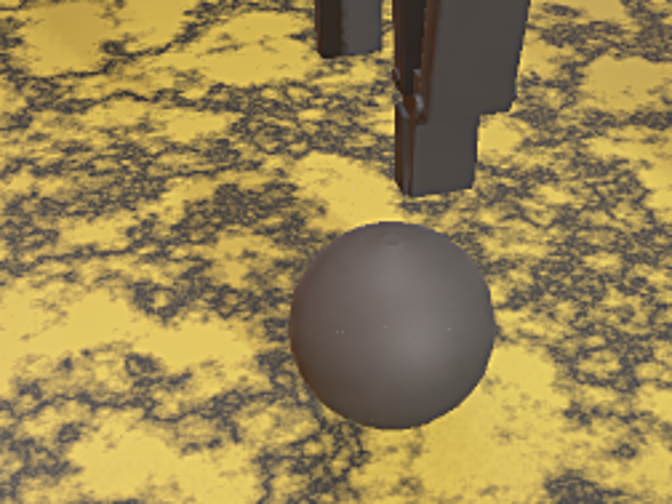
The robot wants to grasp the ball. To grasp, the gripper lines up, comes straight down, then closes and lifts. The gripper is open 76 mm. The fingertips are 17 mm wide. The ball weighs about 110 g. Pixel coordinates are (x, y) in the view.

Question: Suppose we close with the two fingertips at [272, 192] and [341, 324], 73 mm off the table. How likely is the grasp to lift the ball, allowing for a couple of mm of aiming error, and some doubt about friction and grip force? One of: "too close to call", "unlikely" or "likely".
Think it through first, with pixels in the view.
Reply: Way in: clear.
Between the pads: nothing. They close 9 mm short of it.
Answer: unlikely
